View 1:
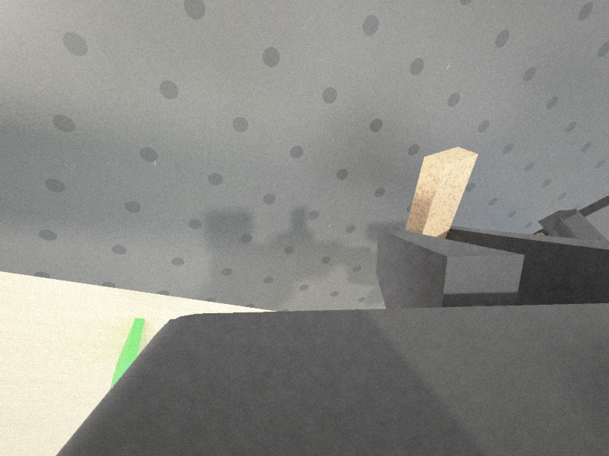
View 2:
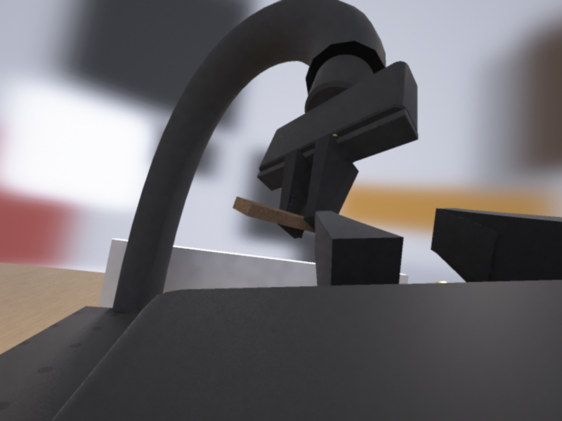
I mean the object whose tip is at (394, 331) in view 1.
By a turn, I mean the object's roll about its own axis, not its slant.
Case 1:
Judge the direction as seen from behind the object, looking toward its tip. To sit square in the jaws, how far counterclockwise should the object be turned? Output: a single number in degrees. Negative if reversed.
-28
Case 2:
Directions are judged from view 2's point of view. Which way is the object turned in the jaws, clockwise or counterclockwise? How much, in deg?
clockwise, 28°
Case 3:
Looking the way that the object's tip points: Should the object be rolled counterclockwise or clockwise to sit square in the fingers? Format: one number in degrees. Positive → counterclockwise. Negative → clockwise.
-28
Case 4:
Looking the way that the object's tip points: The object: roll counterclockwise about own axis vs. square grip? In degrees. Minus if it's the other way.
28
